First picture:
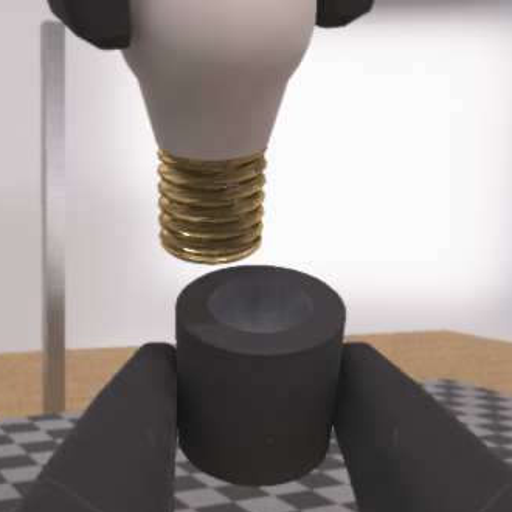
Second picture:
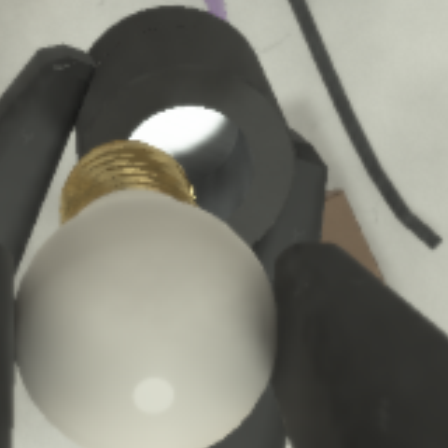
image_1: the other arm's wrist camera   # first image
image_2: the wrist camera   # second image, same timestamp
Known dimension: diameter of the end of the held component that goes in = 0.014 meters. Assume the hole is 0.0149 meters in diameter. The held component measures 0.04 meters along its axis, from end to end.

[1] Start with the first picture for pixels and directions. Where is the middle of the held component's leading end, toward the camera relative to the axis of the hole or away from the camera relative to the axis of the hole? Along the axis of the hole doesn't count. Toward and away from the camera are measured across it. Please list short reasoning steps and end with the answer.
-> The first picture: leading end at (211, 242), hole at (260, 304)
The second picture: leading end at (126, 200), hole at (186, 170)
Let g be the gap along the axis, d the offset away from the first picture's camera, and s the offset to the right in the first picture
s ≈ -7.0 mm
In the first picture it looks 7.9 mm out along the axis: 0.86 g + 0.52 d + 0.02 s = 7.9
In the second picture it looks 1.4 mm out along the axis: 0.38 g - 0.72 d + 0.59 s = 1.4
Solving: g = 10.6 mm, d = -2.1 mm
So: toward
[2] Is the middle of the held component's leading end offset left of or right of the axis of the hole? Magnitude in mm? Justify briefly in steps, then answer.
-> Leading end at (211, 242), hole at (260, 304)
Gap along the axis ≈ 10.6 mm
Pushed straight in, it lands at (210, 310)
Its miss has a component of 50.0 px left
Scale that way ≈ 7.11 px/mm
Offset = 50.0 / 7.11 = 7.0 mm
So: left, 7.0 mm
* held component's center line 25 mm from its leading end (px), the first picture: (213, 45)
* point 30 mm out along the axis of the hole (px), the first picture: (271, 90)
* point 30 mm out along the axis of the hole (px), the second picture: (216, 290)
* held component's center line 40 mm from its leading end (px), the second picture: (153, 395)
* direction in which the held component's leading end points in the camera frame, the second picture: [-0.02, -0.43, 0.90]
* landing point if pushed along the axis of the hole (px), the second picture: (121, 162)
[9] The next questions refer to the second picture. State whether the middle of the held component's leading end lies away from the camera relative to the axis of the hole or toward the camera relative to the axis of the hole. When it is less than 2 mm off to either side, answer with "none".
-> toward
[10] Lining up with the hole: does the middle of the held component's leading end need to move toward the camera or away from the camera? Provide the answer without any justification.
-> away
